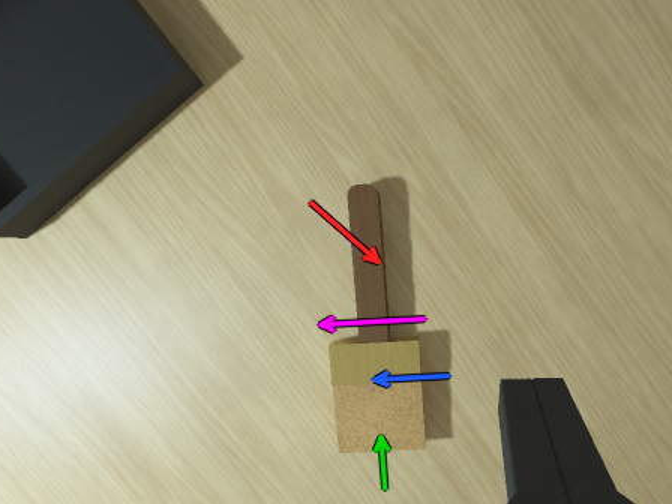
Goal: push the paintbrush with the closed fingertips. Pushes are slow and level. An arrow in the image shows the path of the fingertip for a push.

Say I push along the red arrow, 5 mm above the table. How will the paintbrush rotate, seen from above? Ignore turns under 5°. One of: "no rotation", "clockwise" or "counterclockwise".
clockwise
